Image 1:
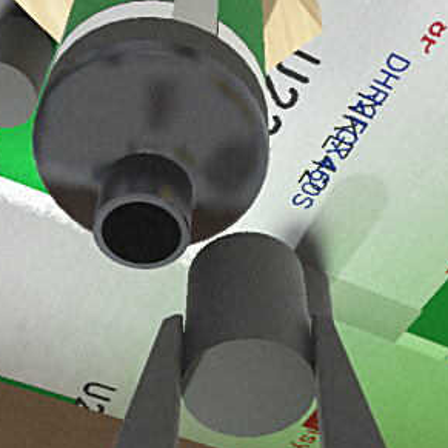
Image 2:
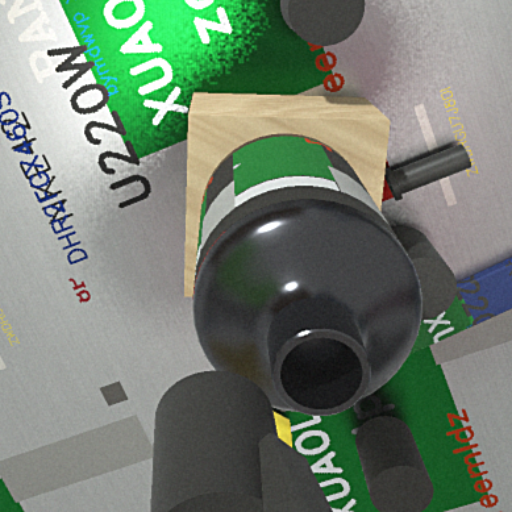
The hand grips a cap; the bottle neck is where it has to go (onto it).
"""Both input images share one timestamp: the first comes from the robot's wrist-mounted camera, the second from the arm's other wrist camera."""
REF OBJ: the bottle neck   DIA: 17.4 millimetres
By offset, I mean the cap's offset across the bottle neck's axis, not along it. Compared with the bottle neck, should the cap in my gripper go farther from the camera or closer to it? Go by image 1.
It should go closer to the camera.
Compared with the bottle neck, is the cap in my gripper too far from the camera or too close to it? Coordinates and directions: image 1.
It's too far from the camera.
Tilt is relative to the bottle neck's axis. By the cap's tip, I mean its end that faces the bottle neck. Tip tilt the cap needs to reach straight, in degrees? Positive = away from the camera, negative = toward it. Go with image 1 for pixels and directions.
-5°
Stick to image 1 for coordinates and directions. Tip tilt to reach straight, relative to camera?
5° toward the camera.
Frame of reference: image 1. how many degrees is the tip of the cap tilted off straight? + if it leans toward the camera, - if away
-5°
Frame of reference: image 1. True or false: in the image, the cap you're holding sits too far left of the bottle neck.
False
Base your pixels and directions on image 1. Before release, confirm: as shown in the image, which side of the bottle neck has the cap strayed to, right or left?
Right
